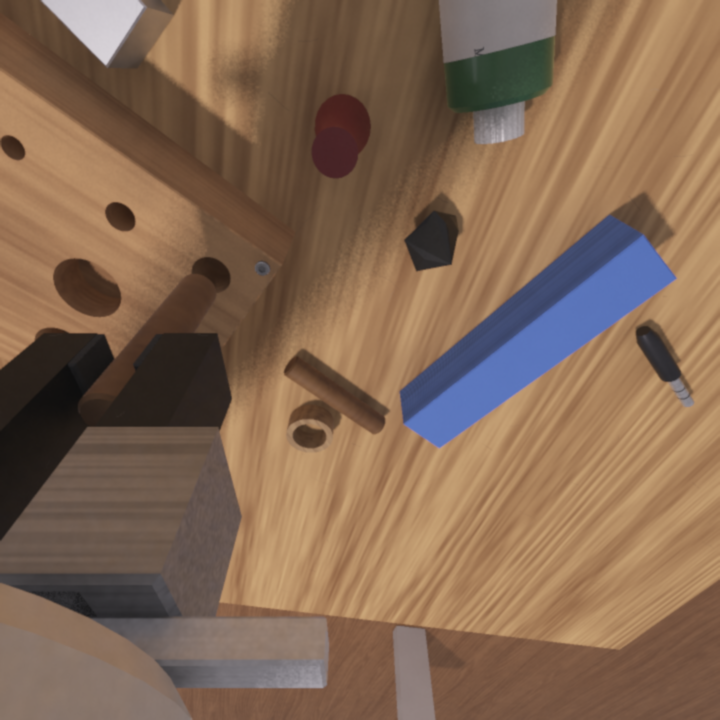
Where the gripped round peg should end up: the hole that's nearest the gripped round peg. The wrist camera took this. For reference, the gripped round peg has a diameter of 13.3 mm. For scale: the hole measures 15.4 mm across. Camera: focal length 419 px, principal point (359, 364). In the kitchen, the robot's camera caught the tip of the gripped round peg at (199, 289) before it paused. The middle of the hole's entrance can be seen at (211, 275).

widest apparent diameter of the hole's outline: 41 px
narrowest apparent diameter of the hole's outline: 33 px
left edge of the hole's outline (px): (192, 275)
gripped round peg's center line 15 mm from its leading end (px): (185, 308)
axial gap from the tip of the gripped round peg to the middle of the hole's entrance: 14.8 mm
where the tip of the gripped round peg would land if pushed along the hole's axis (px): (210, 273)
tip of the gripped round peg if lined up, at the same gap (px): (199, 291)
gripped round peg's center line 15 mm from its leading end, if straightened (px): (185, 308)
